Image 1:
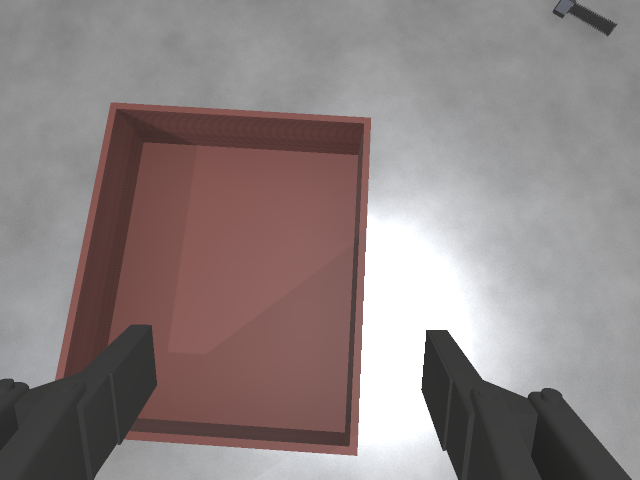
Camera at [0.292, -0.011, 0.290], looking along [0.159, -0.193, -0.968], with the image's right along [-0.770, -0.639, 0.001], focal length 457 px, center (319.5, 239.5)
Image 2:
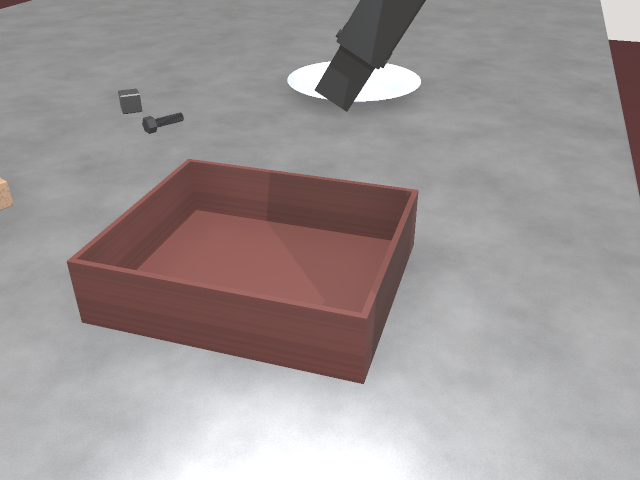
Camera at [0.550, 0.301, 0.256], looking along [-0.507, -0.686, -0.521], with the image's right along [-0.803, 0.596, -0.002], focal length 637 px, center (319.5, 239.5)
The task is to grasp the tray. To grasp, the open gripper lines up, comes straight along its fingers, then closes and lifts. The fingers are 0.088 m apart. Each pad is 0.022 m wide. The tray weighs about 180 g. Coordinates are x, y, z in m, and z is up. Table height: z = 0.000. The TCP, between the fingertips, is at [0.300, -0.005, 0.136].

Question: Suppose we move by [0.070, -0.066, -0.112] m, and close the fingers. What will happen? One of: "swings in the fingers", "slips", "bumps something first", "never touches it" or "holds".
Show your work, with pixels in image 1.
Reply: Open fingertips: [213, 196] and [355, 198]
Their height above the table: 0.024 m
Way in: a finger hits the tray at [366, 229].
Answer: bumps something first
